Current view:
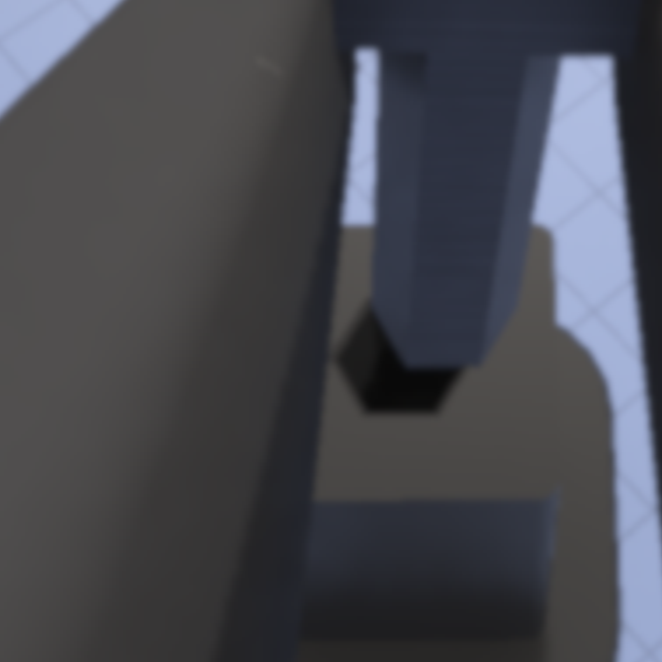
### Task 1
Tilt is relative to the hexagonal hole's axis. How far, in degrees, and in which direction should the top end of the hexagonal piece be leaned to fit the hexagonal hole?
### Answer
3.3° to the left

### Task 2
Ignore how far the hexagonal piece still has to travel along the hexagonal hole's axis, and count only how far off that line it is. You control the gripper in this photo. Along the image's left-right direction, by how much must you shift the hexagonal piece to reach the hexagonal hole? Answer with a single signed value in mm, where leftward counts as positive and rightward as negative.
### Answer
+3.4 mm

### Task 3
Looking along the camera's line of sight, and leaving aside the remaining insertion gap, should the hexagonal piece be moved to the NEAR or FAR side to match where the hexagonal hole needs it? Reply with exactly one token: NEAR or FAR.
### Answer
FAR

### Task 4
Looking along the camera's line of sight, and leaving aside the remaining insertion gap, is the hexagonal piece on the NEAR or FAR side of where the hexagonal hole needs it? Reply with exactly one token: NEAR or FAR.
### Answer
NEAR
